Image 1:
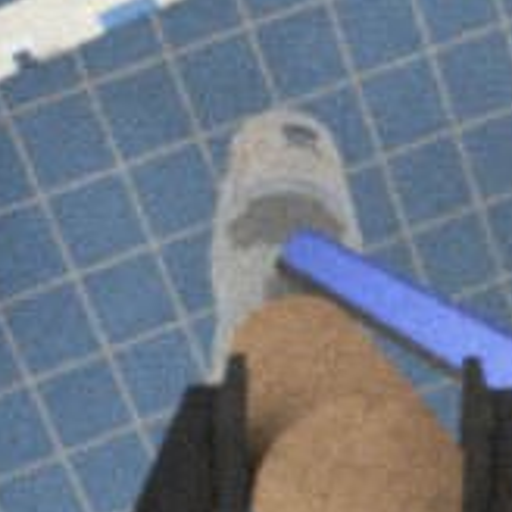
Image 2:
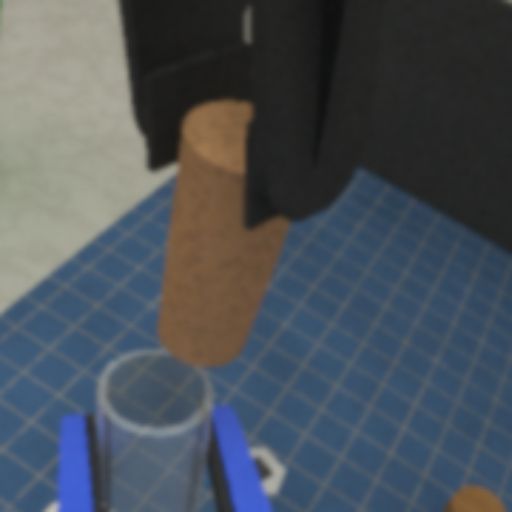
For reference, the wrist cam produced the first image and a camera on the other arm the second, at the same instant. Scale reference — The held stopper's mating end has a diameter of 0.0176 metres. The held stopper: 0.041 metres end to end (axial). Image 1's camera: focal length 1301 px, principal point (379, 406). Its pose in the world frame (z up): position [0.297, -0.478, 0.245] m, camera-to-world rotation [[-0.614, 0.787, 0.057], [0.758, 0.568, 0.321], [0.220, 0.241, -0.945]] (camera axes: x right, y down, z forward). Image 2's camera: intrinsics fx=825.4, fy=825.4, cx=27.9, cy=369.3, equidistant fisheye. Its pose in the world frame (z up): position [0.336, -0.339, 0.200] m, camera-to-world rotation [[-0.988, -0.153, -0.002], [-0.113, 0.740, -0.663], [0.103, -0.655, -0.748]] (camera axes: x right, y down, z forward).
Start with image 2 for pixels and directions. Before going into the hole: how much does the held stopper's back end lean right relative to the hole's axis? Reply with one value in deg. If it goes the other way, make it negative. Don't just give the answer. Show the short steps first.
Tip at (201, 333)
30 mm back along its center line: (234, 197)
If it were straight, that would be at (213, 187)
The difference has a component of 21.2 px right
At about 6.67 px/mm, that's 21.2 / 6.67 = 3.2 mm
Its back end leans asin(3.2 / 30) = 6° that way, so its tip points left
Final answer: 6
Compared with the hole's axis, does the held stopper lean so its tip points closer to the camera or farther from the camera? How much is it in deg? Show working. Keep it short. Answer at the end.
If it were straight, the held stopper would be seen about 47° from end-on
It's seen about 44° from end-on
Its back end leans 47 - 44 = 3° closer to the camera, so its tip points farther from the camera
Final answer: 3 degrees farther
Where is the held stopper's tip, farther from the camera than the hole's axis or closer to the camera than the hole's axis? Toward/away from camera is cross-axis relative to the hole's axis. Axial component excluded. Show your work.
Image 2: tip at (201, 333), hole at (155, 389)
Image 1: tip at (296, 359), hole at (292, 410)
Let g be the gap along the axis, d the offset away from image 2's camera, and s the offset to the right in image 2
s ≈ 7.3 mm
In image 2 it looks 10.1 mm out along the axis: 0.68 g + 0.73 d - 0.03 s = 10.1
In image 1 it looks -5.8 mm out along the axis: 0.36 g - 0.65 d - 0.67 s = -5.8
Solving: g = 8.6 mm, d = 6.1 mm
Final answer: Farther
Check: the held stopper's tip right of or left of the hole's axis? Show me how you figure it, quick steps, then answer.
Tip at (201, 333), hole at (155, 389)
Gap along the axis ≈ 8.4 mm
Pushed straight in, it lands at (198, 367)
Its miss has a component of 40.6 px right
Scale that way ≈ 5.59 px/mm
Offset = 40.6 / 5.59 = 7.3 mm
Final answer: Right
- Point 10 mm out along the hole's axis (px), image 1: (293, 442)
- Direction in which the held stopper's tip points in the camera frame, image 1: [-0.20, -0.32, 0.93]
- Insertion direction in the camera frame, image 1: [-0.07, -0.36, 0.93]
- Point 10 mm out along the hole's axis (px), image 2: (157, 348)
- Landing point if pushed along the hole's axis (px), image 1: (295, 337)
